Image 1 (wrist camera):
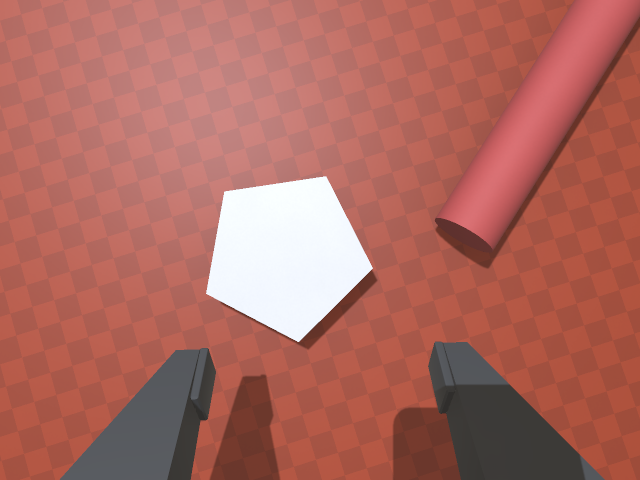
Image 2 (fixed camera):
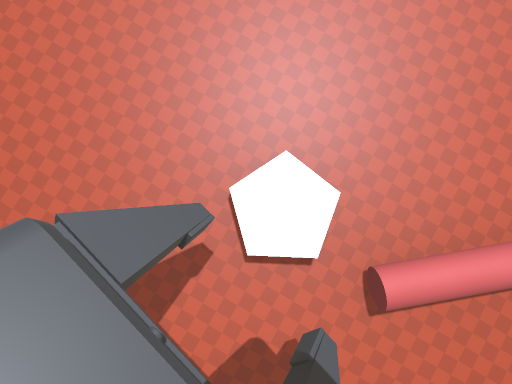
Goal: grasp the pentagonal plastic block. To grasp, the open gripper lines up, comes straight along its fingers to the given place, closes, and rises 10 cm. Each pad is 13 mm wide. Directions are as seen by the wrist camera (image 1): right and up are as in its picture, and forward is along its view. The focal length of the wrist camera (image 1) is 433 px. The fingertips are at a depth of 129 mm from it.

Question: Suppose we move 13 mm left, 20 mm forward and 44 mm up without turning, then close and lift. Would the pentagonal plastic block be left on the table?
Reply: Yes
